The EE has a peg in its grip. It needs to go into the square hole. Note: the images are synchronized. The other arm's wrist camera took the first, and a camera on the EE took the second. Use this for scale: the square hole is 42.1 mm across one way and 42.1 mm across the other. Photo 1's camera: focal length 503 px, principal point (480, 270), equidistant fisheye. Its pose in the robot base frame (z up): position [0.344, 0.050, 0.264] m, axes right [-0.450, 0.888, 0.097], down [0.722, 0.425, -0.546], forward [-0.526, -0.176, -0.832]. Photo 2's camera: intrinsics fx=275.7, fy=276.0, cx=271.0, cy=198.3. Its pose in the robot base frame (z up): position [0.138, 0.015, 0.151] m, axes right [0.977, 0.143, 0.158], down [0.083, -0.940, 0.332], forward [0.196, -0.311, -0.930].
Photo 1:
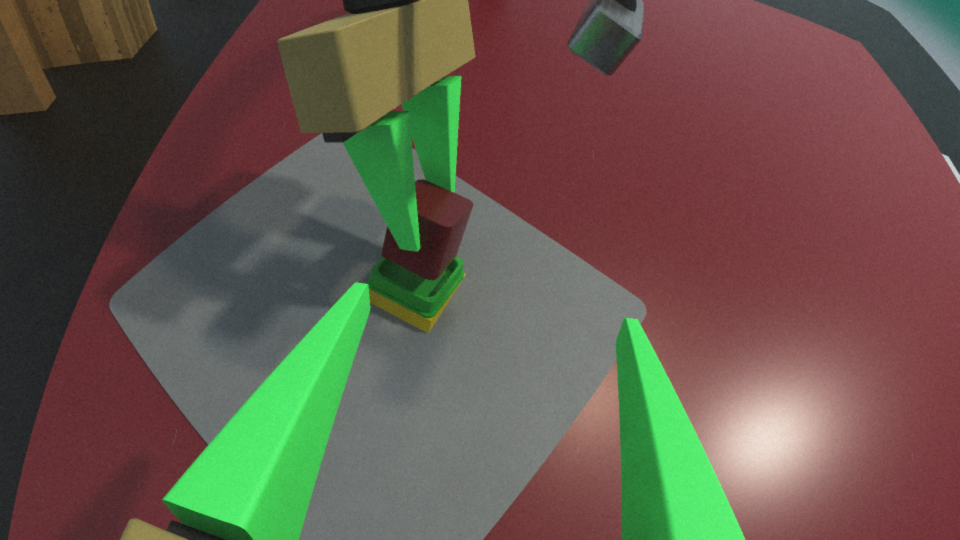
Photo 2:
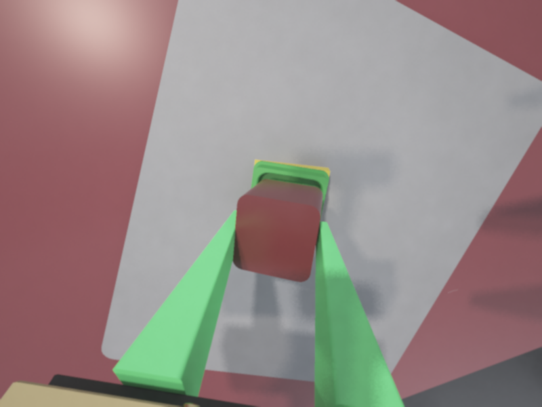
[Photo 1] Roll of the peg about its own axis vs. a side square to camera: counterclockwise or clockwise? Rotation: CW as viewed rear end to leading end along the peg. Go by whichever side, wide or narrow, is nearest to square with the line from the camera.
Clockwise

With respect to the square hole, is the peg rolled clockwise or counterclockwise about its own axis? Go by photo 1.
Counterclockwise

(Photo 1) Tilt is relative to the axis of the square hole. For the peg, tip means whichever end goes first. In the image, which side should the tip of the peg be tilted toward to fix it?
Right

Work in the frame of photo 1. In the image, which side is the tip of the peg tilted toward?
Left

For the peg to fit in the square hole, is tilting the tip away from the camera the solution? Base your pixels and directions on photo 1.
Yes

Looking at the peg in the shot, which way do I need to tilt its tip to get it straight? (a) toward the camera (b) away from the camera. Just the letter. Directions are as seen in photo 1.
b
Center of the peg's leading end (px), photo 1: (420, 253)
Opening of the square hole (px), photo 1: (418, 266)
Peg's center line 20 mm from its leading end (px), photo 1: (426, 228)
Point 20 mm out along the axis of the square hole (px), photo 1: (422, 244)
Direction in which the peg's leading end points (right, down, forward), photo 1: [-0.28, 0.76, 0.59]
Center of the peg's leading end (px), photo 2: (286, 214)
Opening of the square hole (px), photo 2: (285, 207)
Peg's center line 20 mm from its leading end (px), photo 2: (281, 225)
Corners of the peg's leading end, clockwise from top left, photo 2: (258, 177), (324, 188), (313, 249), (252, 237)
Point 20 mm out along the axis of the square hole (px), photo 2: (285, 218)
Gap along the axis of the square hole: 12 mm
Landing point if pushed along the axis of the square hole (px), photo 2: (287, 207)
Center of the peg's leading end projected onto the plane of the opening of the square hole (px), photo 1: (417, 266)
